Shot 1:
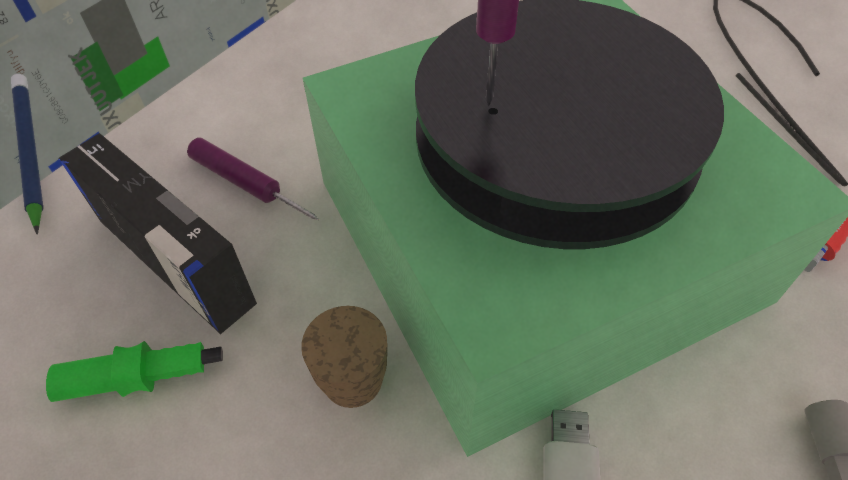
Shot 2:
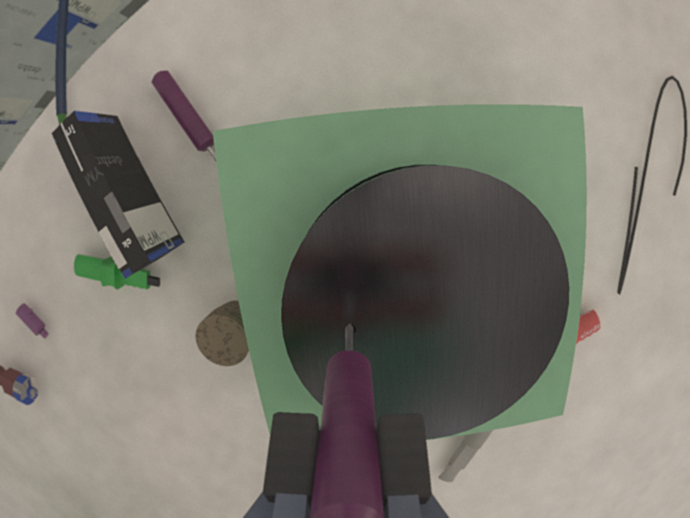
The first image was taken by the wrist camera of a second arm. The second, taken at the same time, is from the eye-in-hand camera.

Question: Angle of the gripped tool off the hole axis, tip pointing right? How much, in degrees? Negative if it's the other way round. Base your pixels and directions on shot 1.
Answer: 0.0

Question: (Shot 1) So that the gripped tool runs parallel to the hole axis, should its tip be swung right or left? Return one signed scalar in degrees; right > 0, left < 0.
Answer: 0.0

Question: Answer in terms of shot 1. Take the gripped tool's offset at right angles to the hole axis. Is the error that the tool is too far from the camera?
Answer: Yes

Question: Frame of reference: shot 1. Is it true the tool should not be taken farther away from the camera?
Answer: Yes
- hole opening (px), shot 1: [493, 111]
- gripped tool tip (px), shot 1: [488, 105]
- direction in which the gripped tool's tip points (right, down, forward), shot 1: [0.01, 0.59, 0.80]
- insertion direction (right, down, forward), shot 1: [0.01, 0.59, 0.80]
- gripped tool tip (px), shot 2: [349, 324]
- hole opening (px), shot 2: [351, 329]
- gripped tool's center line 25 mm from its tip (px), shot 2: [348, 364]
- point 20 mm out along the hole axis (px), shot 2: [351, 360]
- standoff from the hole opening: 0.6 mm
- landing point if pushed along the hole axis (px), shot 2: [349, 323]
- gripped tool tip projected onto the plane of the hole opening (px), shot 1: [488, 107]
